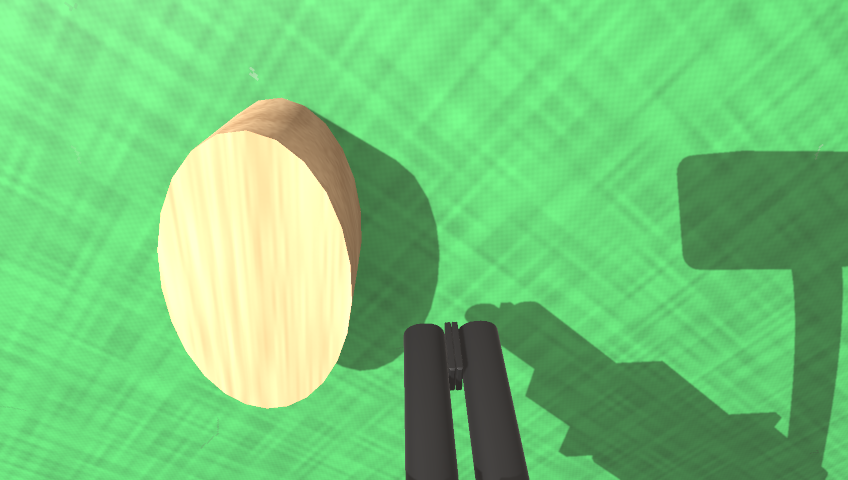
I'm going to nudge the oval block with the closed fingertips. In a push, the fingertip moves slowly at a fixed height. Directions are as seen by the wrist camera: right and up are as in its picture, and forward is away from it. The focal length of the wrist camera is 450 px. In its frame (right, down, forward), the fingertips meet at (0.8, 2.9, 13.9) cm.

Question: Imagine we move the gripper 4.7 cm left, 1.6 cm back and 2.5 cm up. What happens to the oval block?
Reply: It slides, and turns counterclockwise by about 20° (seen from above).

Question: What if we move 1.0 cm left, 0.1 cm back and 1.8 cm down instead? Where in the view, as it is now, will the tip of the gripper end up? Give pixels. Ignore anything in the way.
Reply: (417, 392)
